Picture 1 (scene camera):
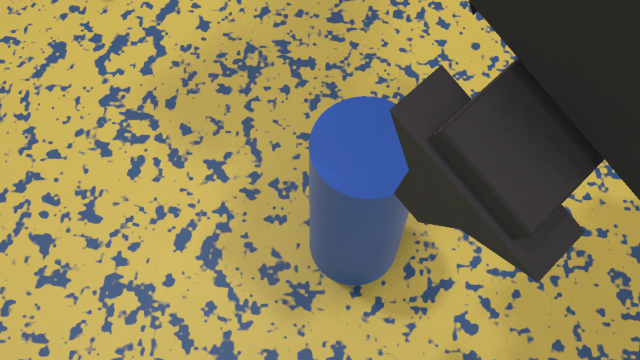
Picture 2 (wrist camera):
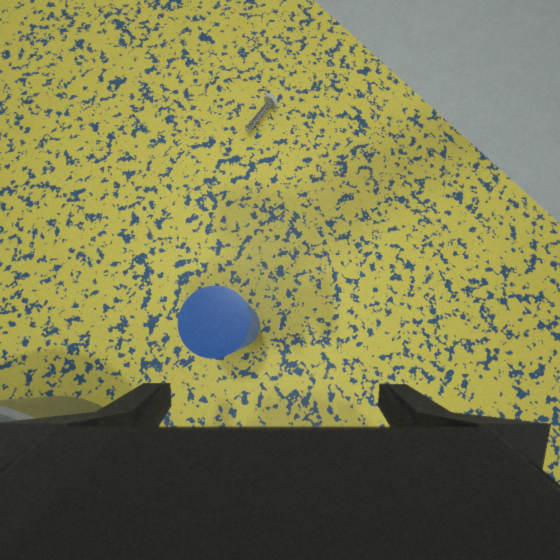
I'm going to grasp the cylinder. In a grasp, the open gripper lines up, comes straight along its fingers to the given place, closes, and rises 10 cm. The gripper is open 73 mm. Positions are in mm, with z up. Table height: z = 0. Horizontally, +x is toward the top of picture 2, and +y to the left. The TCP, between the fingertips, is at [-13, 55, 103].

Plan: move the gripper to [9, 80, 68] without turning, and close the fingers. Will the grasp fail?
No.

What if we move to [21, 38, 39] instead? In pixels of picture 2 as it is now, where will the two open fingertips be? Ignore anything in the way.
[243, 312] and [363, 312]
